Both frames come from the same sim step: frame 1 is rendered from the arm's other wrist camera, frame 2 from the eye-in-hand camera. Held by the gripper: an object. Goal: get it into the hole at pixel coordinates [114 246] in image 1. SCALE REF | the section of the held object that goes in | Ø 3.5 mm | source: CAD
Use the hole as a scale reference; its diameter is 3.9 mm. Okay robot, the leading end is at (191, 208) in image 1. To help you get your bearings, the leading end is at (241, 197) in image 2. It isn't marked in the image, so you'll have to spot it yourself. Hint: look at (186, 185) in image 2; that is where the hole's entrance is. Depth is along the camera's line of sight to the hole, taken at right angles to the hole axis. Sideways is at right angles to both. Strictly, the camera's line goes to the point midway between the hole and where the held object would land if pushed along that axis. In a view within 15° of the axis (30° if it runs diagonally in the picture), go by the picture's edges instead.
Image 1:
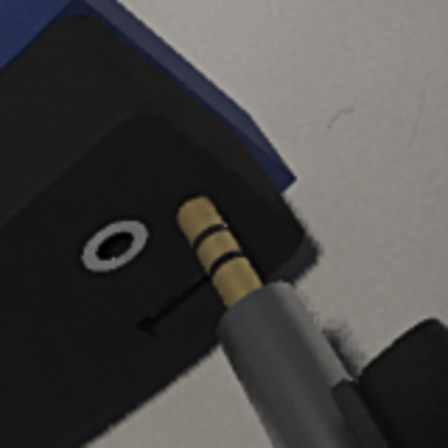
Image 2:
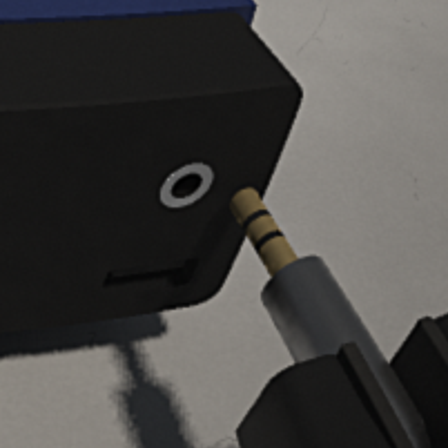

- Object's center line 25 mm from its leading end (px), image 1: (310, 410)
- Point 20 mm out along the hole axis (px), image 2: (258, 315)
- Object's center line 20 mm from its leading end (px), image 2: (316, 321)
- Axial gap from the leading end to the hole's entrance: 1.1 mm
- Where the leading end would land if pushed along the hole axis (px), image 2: (237, 191)
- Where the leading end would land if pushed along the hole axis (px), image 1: (187, 200)
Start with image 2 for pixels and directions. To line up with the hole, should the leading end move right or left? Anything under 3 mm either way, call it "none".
Left
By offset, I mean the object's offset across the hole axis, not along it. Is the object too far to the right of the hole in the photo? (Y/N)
Y
